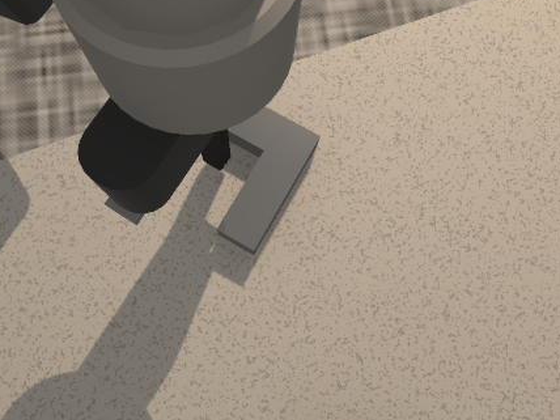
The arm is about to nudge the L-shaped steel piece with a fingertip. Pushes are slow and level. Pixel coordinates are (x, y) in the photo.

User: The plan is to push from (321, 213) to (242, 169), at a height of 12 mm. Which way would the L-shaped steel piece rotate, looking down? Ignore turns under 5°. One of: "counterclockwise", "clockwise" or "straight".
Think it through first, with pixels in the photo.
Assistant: In the photo, it goes mostly left.
The center of mass is at (263, 168).
The push's line passes below the center of mass.
Pushing left, below the center of mass, turns it clockwise.
Answer: clockwise
